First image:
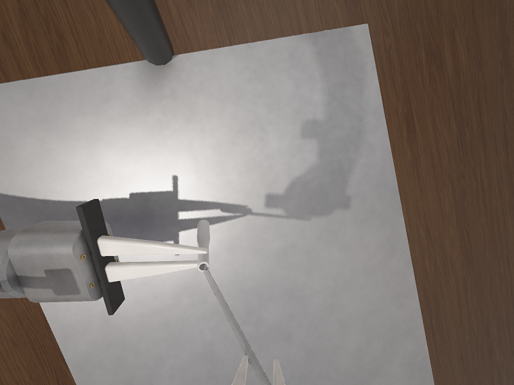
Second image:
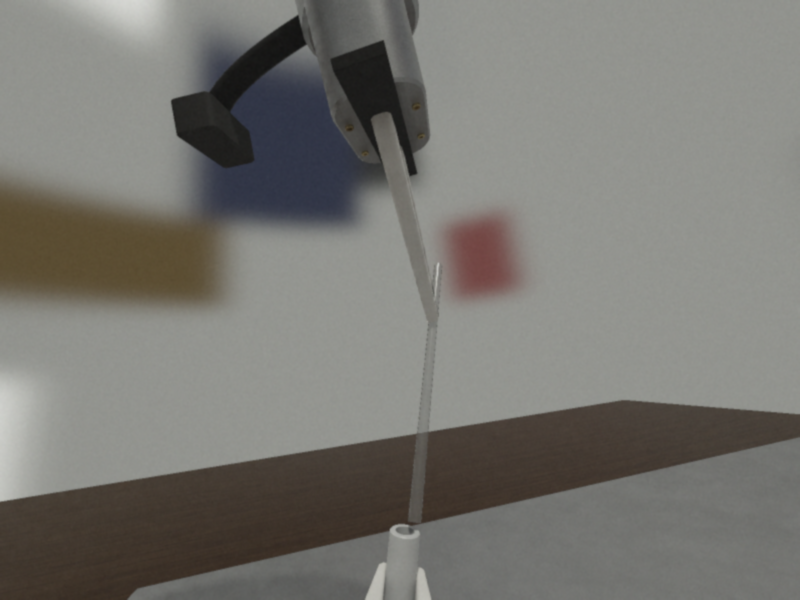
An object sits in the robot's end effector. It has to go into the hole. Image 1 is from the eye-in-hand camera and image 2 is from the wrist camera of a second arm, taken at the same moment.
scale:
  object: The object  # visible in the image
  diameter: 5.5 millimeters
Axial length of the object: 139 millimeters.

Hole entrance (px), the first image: (203, 267)
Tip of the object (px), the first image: (206, 271)
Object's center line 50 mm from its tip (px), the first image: (224, 307)
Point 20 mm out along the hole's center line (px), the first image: (203, 280)
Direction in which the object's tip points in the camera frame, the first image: [-0.54, -0.27, 0.80]
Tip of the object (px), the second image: (414, 522)
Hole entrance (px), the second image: (404, 530)
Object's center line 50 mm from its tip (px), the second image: (425, 400)
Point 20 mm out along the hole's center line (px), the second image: (409, 475)
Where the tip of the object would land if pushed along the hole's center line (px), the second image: (413, 529)
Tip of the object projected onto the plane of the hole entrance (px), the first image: (206, 269)
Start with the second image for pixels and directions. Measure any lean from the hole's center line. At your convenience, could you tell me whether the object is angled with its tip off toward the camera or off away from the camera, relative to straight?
Toward
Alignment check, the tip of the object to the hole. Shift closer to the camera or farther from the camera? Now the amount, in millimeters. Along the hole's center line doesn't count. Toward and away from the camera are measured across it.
Closer, 2.6 mm
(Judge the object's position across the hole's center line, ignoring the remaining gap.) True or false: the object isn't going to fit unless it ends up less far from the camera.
True
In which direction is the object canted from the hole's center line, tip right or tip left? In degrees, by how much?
Left, 1.0°
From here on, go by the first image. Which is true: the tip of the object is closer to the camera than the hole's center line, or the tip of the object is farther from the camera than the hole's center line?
Farther
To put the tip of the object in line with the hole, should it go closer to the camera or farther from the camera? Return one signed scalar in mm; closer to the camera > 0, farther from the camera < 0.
3.4
